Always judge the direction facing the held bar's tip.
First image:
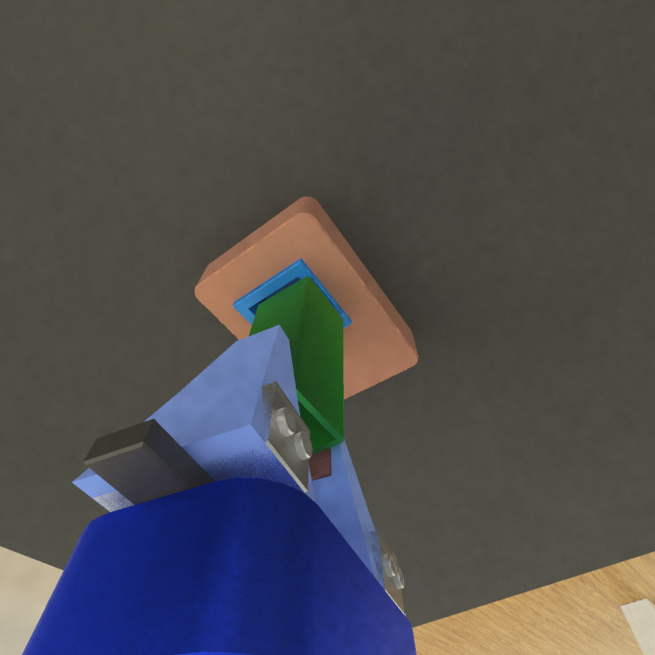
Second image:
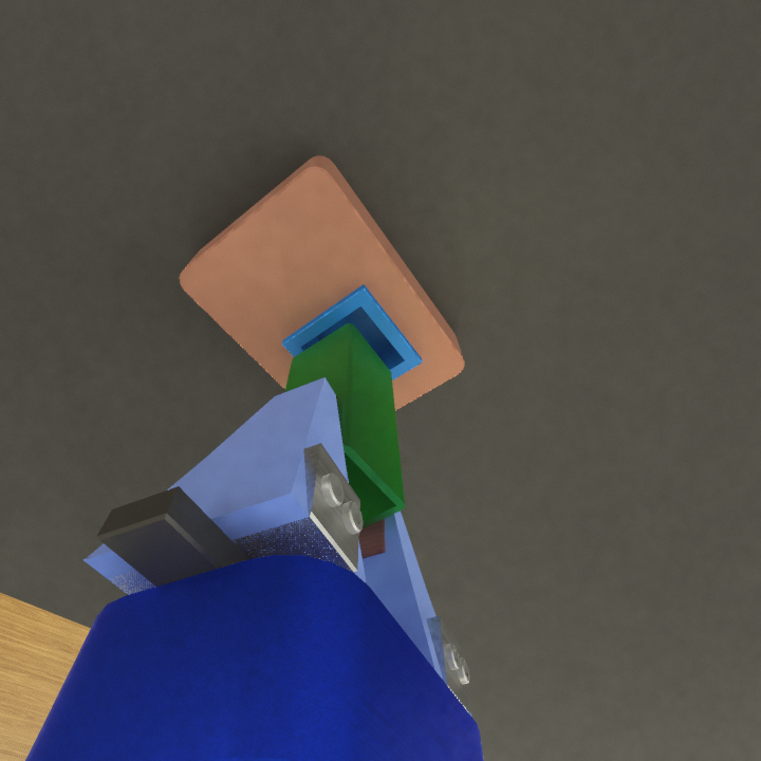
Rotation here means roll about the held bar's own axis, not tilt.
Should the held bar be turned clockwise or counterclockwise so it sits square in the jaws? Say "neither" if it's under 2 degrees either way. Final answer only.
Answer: counterclockwise

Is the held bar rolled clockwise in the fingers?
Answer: yes
